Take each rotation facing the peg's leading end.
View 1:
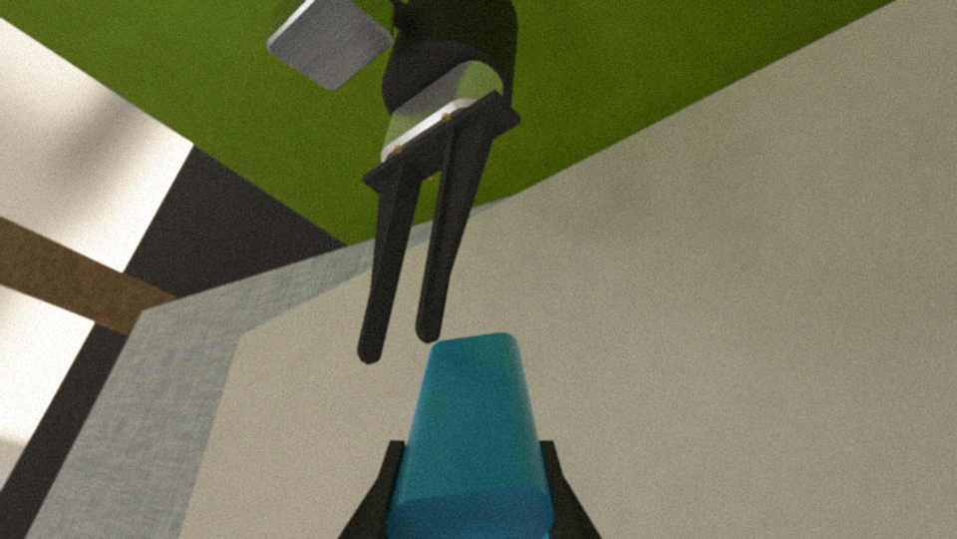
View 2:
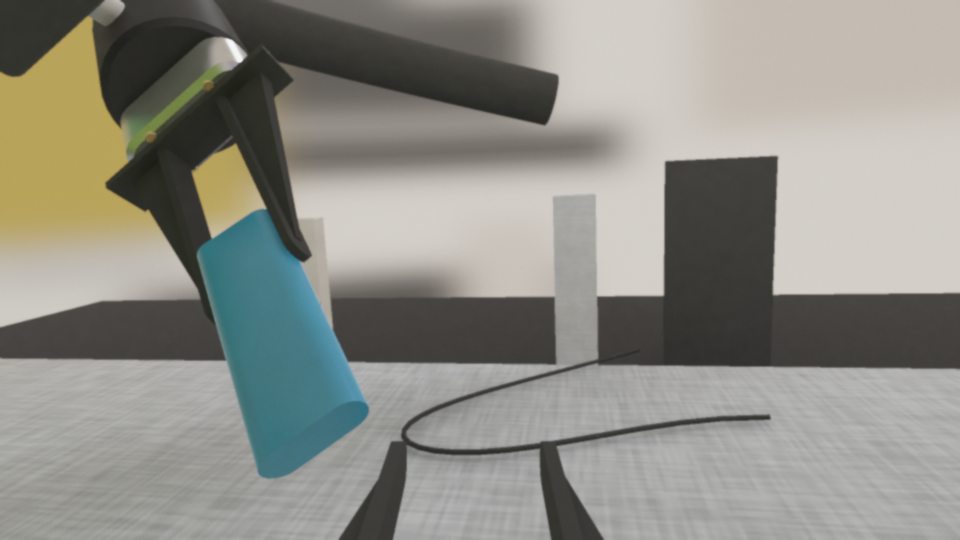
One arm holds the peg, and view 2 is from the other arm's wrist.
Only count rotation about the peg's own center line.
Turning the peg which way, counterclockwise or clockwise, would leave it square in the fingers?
Counterclockwise
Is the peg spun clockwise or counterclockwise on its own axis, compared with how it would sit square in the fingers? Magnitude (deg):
9° clockwise
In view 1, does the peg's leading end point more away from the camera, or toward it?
Away
